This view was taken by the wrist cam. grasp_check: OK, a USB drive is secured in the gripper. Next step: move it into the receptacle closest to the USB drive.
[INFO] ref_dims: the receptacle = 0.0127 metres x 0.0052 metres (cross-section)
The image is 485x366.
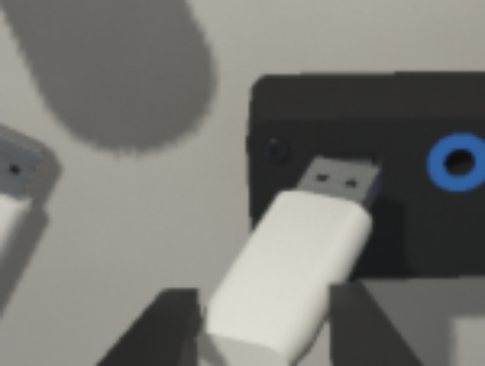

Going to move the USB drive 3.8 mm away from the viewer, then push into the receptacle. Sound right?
Not yet. Tilt the USB drive's rear end 23° to the right and 8° toward the viewer, pivoting on its tip. Then make that move, and slide it straight in.
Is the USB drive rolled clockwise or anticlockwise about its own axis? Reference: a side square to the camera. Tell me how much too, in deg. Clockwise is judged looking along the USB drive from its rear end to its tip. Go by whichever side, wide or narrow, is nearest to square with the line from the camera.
anticlockwise, 25°
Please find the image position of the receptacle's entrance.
[345, 165]
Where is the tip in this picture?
[348, 171]
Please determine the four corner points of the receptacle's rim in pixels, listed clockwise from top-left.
[311, 153], [380, 152], [380, 177], [311, 178]
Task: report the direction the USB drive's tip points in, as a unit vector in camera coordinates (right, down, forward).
[0.31, -0.56, 0.77]
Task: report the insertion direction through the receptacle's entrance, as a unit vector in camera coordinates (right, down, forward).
[-0.08, -0.44, 0.89]
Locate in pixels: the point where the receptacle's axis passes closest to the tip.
[348, 191]
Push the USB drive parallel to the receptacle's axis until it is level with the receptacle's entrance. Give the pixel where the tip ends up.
[345, 146]
